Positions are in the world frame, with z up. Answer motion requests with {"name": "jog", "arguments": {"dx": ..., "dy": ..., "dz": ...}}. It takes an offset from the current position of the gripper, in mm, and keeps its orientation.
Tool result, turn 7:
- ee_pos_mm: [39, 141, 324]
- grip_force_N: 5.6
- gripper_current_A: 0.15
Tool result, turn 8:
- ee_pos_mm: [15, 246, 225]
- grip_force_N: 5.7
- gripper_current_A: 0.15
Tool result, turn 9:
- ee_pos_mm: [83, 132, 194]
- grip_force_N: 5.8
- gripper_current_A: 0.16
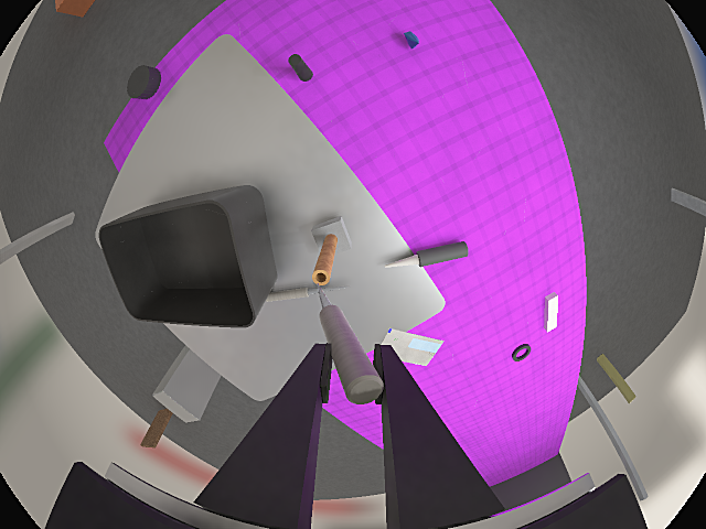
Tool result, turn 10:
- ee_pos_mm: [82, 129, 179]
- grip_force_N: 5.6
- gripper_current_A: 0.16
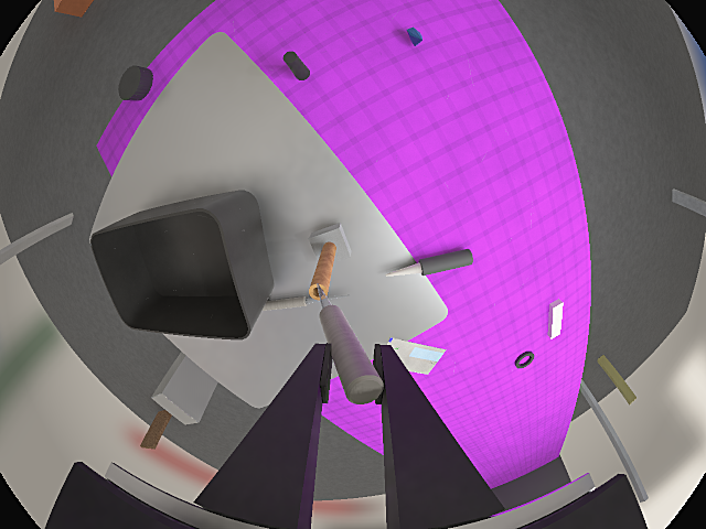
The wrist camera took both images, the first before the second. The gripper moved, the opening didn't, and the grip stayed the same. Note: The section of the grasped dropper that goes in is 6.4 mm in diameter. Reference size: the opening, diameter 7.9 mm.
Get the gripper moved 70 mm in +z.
{"name": "jog", "arguments": {"dx": 0, "dy": 0, "dz": 70}}
